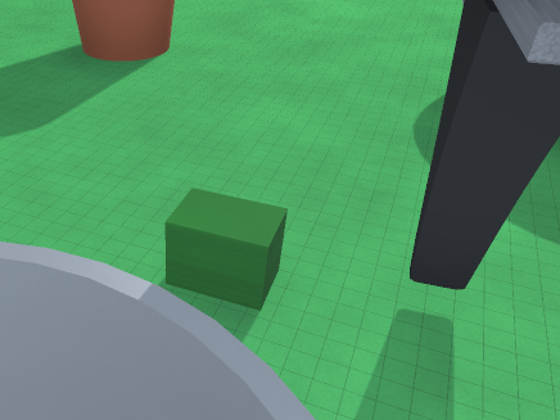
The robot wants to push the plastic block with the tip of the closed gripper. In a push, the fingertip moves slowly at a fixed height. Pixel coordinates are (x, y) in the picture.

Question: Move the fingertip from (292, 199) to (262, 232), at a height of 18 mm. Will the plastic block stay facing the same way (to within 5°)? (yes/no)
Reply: no
